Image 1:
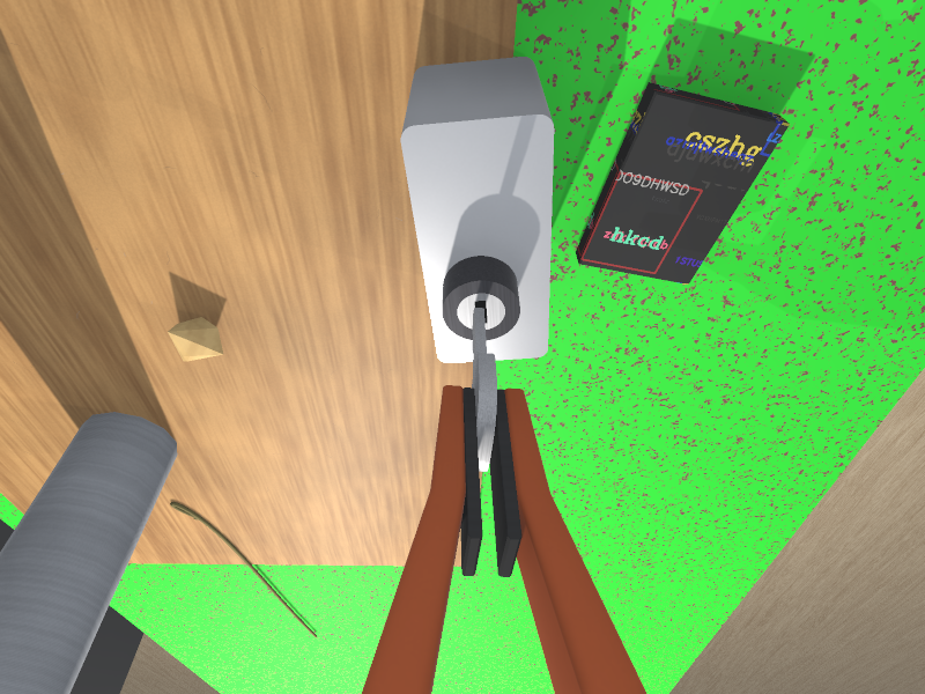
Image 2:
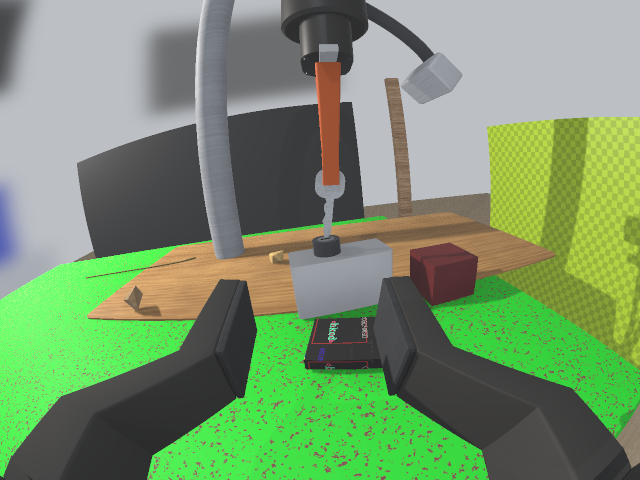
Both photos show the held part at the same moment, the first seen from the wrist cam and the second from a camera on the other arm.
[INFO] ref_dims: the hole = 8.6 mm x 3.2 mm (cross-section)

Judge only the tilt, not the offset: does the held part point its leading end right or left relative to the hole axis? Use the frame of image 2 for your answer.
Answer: left
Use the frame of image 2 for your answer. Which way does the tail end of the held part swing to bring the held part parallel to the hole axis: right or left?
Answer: left
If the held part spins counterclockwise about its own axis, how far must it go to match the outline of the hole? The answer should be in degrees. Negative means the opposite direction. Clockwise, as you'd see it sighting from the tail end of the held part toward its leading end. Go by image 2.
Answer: 10
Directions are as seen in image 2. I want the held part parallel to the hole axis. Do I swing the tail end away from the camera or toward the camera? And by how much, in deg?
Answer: 1 degree toward
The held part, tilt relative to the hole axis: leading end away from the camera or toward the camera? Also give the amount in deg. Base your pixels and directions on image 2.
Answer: 1 degree toward
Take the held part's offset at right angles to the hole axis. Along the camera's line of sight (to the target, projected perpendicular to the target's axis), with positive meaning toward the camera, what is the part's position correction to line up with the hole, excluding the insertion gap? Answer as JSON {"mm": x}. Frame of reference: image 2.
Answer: {"mm": 1}
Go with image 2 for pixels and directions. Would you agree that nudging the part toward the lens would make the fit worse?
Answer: No
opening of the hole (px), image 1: (481, 312)
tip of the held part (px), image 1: (477, 315)
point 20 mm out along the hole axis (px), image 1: (482, 360)
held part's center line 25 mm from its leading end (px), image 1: (479, 363)
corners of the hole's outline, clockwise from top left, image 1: (474, 301), (485, 300), (487, 323), (476, 323)
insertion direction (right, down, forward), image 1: [0.00, -0.69, 0.72]
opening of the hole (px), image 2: (325, 238)
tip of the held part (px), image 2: (325, 236)
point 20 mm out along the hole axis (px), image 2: (323, 214)
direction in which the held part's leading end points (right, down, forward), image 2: [-0.07, 0.97, 0.25]
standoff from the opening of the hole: 1 mm
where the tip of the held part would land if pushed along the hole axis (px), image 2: (325, 238)
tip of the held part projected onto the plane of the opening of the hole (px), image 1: (477, 312)
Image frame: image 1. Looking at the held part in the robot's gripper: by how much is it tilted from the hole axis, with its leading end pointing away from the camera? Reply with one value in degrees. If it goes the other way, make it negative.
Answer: 11
